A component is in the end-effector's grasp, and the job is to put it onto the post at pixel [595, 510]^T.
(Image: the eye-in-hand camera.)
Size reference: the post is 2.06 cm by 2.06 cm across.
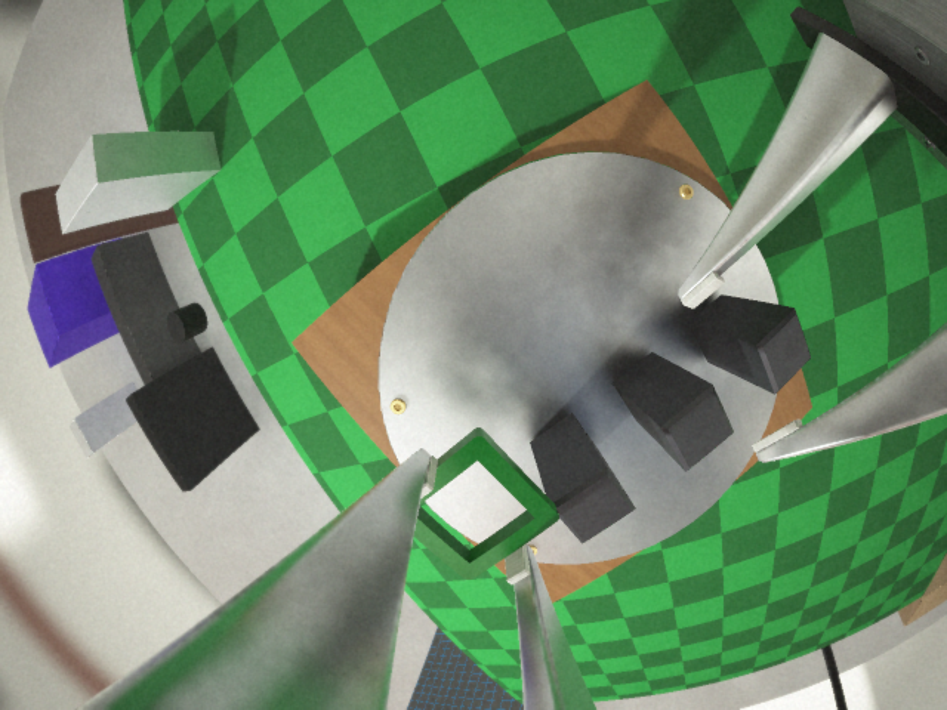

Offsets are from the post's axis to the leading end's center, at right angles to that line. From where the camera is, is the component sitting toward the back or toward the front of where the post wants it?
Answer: front

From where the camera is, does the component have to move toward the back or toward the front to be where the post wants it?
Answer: back

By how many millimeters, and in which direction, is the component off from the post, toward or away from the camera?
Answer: 15.3 mm toward the camera

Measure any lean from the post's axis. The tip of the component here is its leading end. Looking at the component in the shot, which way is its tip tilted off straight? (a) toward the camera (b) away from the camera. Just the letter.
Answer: b

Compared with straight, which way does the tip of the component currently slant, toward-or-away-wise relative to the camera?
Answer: Away from the camera

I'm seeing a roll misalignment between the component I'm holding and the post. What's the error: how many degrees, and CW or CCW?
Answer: 4° CCW

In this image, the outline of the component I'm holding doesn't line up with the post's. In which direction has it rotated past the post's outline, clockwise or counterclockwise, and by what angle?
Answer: Counterclockwise, 4°.

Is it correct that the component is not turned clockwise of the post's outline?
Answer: Yes

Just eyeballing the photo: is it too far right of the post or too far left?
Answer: It's too far left.

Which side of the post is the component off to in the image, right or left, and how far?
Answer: Left, 34.1 mm

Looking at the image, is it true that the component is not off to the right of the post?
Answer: Yes
